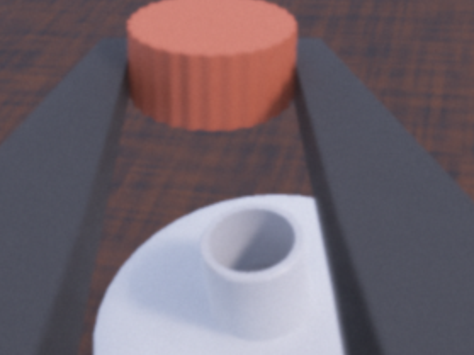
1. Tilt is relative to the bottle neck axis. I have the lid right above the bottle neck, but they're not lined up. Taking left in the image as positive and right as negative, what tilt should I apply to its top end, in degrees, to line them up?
8°
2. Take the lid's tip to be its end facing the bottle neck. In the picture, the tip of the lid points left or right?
left
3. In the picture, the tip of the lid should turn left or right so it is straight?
right
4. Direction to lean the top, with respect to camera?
Toward the camera.
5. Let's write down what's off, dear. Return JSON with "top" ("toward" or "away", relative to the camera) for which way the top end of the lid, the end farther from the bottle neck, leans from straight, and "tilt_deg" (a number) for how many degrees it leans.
{"top": "away", "tilt_deg": 7}
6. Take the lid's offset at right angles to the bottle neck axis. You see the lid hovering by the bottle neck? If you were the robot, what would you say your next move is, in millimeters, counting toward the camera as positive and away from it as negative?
-5 mm
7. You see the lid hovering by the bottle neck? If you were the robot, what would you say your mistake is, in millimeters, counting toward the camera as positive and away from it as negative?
+5 mm
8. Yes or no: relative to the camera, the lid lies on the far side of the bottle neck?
No
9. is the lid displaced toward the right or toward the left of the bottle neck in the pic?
toward the left
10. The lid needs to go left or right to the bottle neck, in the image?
Right
